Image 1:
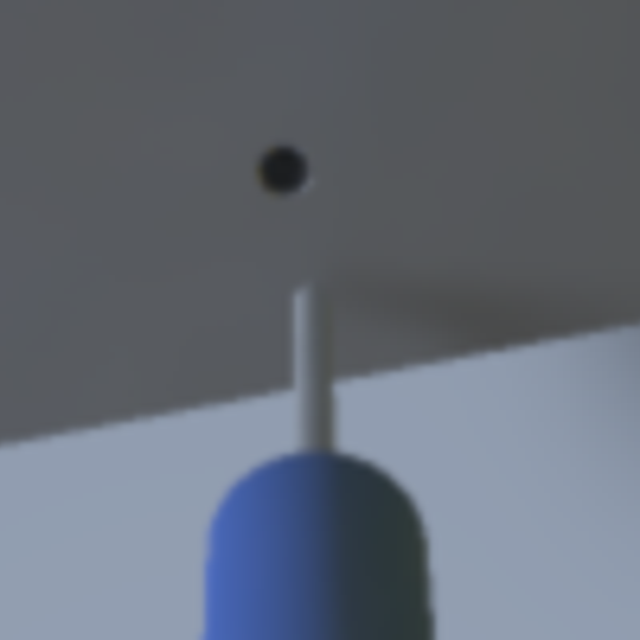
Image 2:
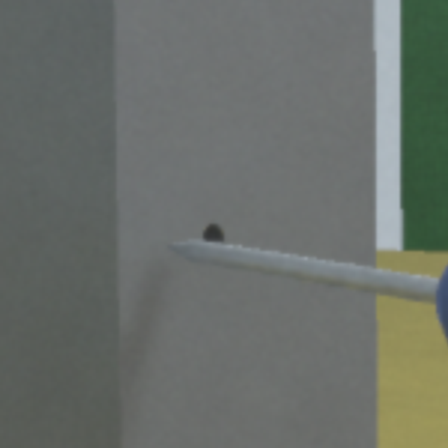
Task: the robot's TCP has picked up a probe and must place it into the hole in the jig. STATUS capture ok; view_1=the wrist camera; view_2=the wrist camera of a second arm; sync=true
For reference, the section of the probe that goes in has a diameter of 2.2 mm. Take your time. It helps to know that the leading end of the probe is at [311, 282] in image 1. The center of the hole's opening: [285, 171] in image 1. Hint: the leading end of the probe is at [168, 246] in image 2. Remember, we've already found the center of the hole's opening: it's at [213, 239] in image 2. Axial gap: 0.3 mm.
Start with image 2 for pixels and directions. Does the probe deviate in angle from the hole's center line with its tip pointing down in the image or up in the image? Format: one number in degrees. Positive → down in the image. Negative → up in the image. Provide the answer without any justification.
-2.4

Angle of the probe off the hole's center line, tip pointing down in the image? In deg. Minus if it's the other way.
-2.4

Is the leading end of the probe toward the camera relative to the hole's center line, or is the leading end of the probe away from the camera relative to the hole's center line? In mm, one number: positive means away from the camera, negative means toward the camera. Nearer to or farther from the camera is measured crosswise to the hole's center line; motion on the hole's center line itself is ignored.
-6.5

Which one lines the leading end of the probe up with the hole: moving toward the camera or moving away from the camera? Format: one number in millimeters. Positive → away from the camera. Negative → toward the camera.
6.5
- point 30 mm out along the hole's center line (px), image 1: [260, 388]
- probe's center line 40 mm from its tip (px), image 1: [318, 604]
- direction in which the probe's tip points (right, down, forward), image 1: [0.01, -0.57, 0.82]
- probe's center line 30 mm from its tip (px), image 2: [434, 291]
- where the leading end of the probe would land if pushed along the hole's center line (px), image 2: [166, 246]
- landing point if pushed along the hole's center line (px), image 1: [311, 280]
